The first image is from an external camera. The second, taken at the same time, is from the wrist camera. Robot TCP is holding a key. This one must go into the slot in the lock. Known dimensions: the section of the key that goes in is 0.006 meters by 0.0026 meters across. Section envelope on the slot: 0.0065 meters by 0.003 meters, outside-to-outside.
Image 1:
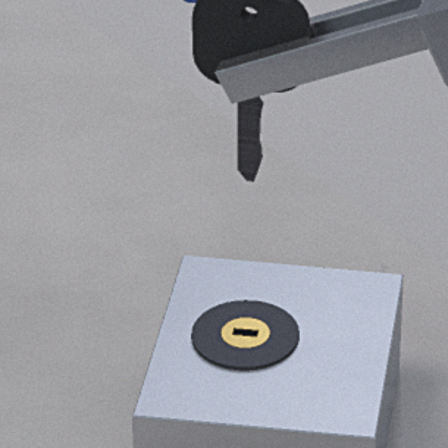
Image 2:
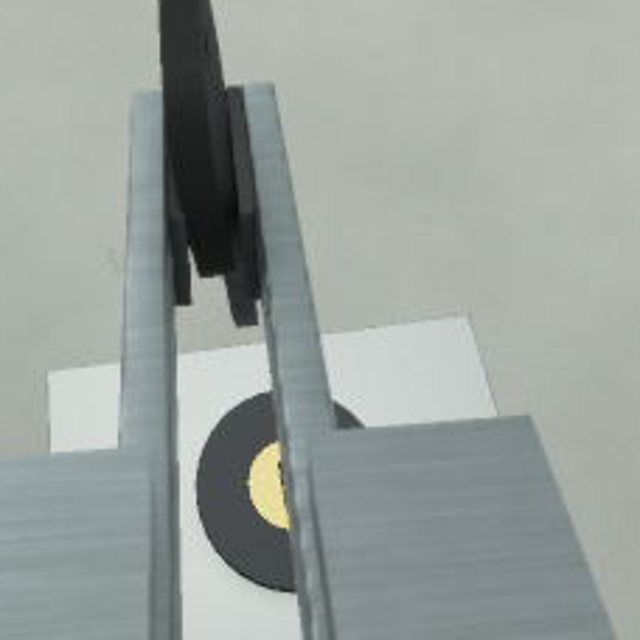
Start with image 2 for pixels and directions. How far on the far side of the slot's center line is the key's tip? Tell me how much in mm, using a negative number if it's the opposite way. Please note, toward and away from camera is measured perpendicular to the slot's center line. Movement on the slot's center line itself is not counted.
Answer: -3.4
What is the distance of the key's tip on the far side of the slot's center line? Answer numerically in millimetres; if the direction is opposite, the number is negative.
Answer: -3.4
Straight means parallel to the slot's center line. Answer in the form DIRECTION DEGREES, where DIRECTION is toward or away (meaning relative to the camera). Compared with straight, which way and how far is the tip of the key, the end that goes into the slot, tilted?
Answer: away 2
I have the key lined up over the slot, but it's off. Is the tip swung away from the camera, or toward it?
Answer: Away from the camera.
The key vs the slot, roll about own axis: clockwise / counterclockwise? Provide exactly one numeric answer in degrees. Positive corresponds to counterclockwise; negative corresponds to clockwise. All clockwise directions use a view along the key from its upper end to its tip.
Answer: -4
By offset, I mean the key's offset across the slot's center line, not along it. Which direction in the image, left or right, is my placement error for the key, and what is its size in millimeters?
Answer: Left, 5.8 mm
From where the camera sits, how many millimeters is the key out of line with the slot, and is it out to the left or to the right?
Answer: 5.8 mm, to the left
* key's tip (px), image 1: (251, 178)
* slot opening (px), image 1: (245, 332)
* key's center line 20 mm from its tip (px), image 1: (251, 112)
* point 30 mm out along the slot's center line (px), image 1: (245, 235)
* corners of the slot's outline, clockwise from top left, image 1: (233, 327), (259, 330), (257, 337), (231, 335)
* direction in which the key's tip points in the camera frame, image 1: [-0.05, 0.80, 0.60]
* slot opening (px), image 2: (291, 483)
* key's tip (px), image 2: (247, 319)
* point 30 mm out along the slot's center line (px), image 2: (295, 381)
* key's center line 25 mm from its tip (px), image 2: (220, 200)
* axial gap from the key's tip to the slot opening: 51.3 mm
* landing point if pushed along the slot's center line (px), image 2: (249, 507)
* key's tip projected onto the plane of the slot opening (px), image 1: (250, 349)
